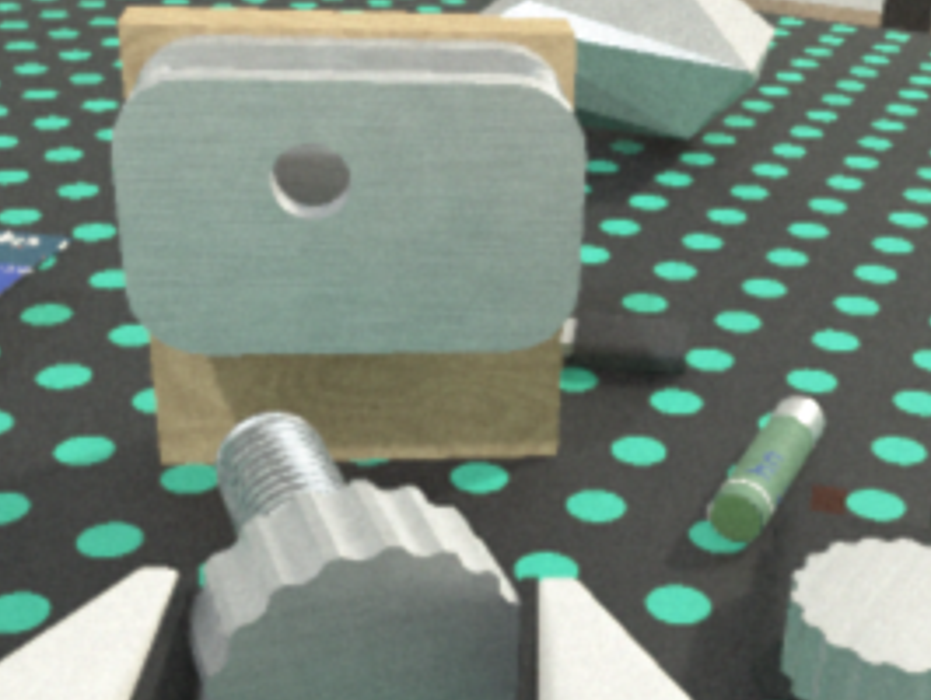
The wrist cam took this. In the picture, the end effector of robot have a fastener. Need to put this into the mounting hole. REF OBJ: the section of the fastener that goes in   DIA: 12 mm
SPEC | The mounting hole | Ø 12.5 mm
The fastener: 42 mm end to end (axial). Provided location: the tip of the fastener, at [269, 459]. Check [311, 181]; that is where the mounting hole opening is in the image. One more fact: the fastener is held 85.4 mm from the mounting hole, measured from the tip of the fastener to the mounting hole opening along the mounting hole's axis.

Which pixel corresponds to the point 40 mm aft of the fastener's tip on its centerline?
[367, 675]
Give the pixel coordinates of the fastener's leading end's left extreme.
[215, 461]
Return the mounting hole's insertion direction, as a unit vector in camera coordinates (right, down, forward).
[-0.15, -0.47, 0.87]
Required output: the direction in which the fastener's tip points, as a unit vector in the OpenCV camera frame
[-0.39, -0.45, 0.80]
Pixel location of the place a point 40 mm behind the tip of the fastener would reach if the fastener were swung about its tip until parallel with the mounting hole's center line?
[244, 691]
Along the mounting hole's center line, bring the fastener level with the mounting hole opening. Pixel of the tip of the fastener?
[297, 197]
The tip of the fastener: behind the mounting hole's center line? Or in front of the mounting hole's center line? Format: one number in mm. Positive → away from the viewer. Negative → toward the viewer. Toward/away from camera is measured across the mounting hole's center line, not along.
+3
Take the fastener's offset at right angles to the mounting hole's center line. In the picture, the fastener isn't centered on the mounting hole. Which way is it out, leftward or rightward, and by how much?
Leftward, 2 mm
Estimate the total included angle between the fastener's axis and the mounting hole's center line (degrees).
15°
